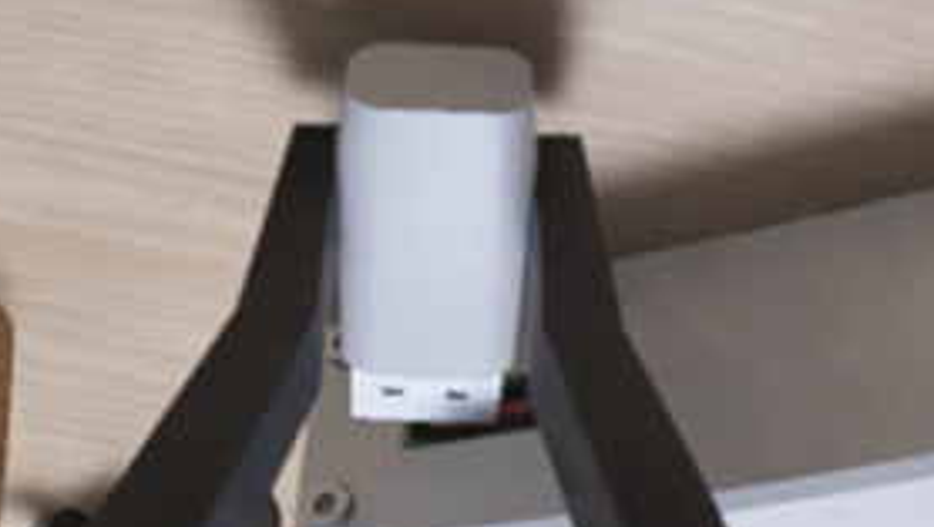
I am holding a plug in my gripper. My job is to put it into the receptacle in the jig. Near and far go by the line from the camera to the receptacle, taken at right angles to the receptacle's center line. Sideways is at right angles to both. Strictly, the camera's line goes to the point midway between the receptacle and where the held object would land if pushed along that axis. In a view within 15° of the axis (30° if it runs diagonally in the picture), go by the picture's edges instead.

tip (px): (424, 403)
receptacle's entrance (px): (475, 410)
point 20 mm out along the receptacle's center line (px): (387, 305)
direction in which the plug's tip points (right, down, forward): [0.04, 0.73, 0.68]
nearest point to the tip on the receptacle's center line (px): (462, 395)
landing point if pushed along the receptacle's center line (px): (437, 418)
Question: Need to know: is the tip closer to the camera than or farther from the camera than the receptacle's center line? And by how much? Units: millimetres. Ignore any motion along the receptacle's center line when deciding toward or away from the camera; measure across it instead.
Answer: 2 mm farther
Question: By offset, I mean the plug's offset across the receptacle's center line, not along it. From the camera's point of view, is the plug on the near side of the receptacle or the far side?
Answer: The far side.
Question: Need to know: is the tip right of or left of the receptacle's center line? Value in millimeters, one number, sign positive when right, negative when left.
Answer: -3
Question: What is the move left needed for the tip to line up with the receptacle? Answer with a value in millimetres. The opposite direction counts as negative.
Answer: -3
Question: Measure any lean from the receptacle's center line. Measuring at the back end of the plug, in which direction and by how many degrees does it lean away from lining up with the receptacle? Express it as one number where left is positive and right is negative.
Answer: -27°
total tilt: 28 degrees
